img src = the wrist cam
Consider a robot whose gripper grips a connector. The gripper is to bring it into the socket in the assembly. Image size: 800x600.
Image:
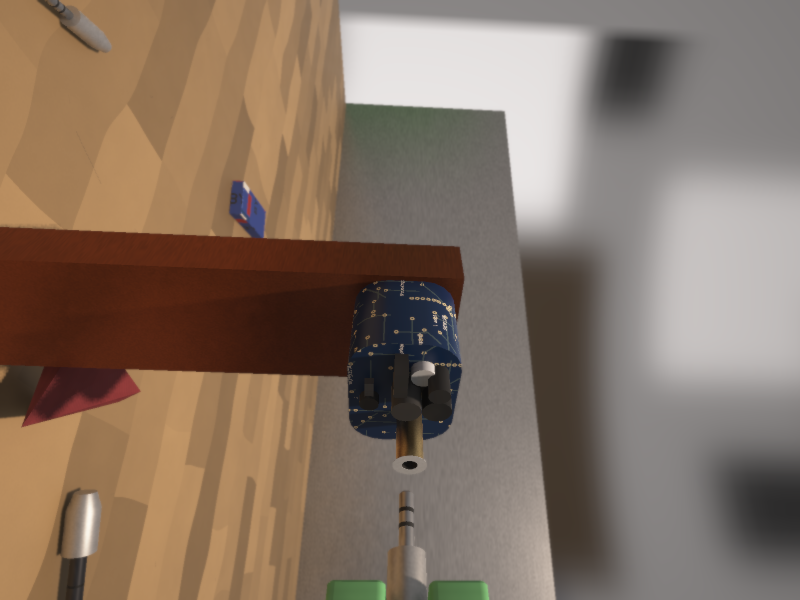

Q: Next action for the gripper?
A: Move the connector 0.9 mm right. Then slide it straight in.
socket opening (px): (409, 465)
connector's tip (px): (406, 492)
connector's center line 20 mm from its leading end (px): (406, 583)
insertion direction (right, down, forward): [0.01, -0.65, 0.76]
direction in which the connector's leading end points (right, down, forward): [0.01, -0.65, 0.76]
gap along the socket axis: 7.4 mm
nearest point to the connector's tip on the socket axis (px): (410, 493)
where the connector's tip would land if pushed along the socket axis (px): (406, 464)
